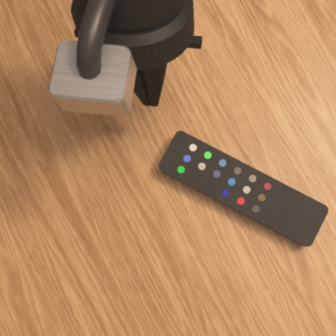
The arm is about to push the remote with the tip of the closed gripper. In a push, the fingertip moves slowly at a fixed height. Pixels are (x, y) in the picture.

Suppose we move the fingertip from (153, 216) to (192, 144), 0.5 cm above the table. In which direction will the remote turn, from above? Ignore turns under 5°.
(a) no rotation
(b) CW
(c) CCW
b

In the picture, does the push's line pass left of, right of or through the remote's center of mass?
Left of it

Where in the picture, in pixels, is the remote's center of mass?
(242, 188)
